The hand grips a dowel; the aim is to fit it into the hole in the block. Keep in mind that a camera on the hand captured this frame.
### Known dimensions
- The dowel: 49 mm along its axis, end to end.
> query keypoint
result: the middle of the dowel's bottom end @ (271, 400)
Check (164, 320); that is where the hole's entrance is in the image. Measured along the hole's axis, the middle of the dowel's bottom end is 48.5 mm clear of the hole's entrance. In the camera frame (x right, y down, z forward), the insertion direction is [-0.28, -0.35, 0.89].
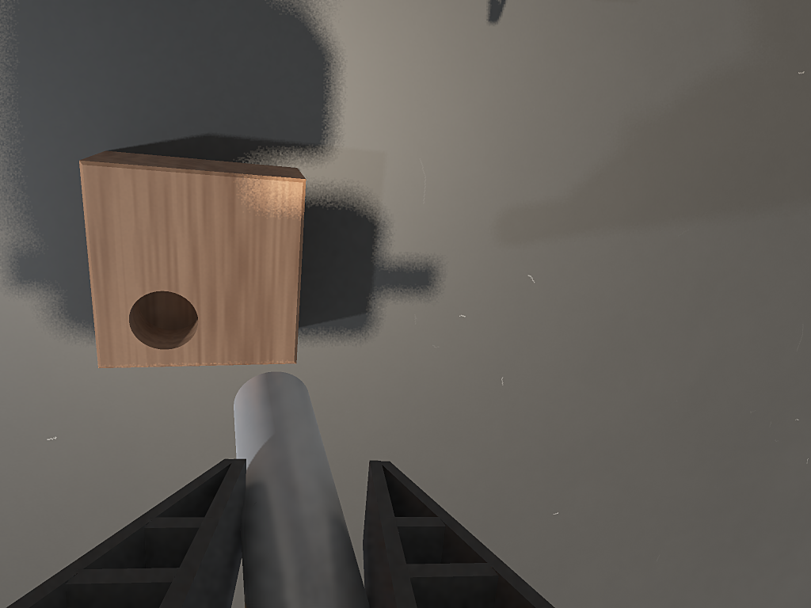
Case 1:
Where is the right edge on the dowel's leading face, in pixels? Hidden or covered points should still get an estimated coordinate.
(303, 402)

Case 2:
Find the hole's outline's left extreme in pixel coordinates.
(129, 316)

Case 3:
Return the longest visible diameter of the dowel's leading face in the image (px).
66 px

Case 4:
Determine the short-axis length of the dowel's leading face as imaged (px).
53 px

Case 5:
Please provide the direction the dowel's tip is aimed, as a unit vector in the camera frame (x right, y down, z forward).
[-0.32, -0.40, 0.86]

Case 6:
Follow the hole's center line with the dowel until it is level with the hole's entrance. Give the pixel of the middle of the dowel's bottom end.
(263, 305)

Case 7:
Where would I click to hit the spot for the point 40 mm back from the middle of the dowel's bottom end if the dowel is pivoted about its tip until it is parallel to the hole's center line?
(288, 586)

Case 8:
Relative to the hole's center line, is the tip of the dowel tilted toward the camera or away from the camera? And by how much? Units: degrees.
Toward, 2.4°

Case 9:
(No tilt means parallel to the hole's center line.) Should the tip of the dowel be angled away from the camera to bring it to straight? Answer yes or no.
yes

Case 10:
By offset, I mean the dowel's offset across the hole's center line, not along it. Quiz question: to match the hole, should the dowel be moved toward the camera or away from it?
Away from it
